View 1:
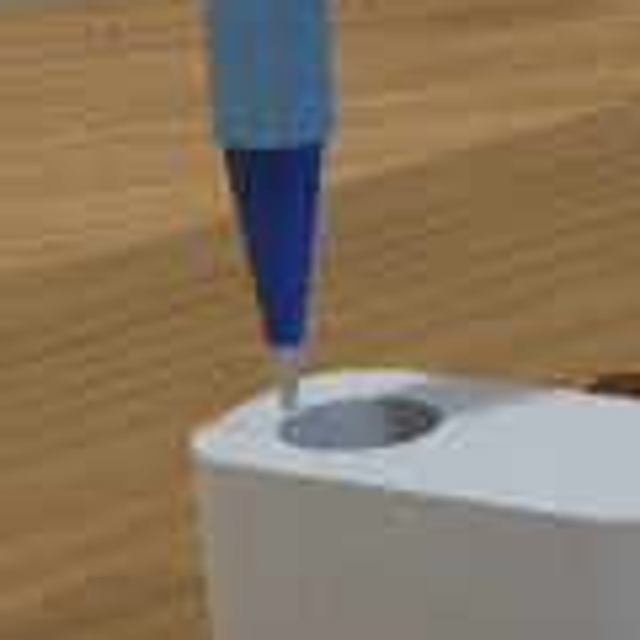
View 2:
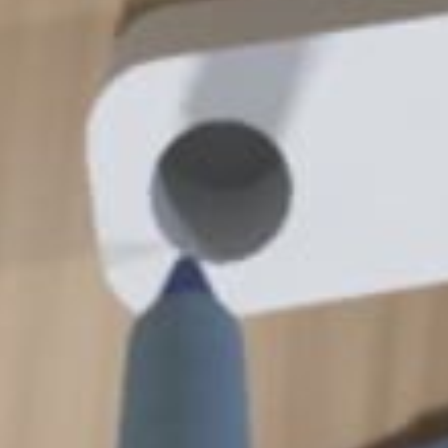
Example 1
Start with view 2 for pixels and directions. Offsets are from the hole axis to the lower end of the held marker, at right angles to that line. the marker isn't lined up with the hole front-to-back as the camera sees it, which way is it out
back, away from the camera
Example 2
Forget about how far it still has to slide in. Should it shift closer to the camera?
Yes
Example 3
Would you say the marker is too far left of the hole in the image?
Yes
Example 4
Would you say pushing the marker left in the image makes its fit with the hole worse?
Yes
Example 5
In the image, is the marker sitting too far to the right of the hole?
No
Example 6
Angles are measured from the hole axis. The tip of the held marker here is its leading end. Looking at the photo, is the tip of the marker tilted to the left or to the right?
To the left.
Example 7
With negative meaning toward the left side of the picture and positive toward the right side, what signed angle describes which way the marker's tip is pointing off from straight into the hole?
-2.3°
